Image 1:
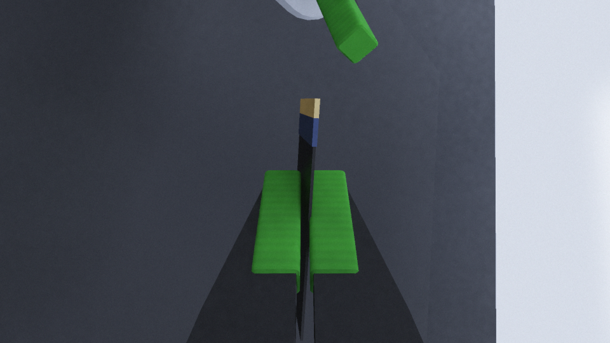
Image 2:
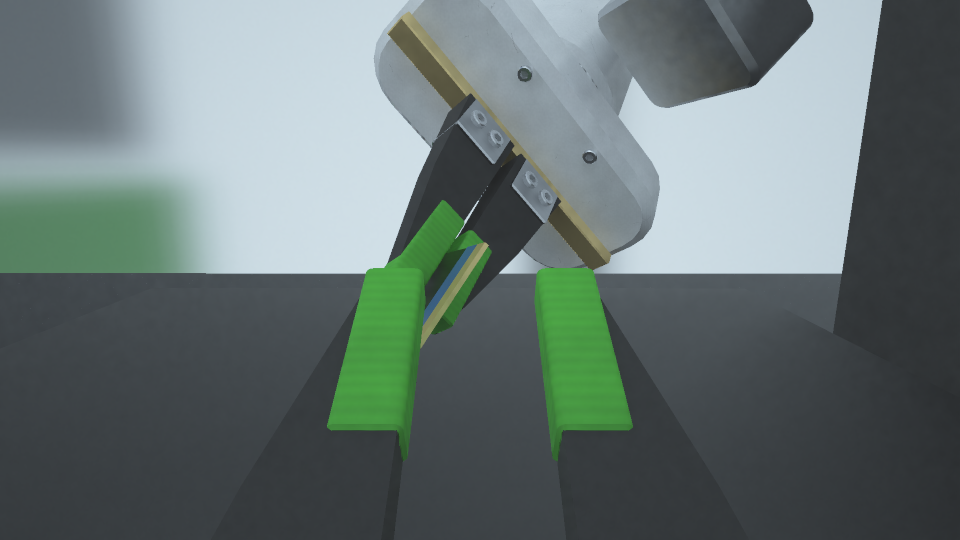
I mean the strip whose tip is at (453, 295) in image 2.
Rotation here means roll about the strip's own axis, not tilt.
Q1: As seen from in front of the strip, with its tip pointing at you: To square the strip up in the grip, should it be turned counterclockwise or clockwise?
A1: clockwise
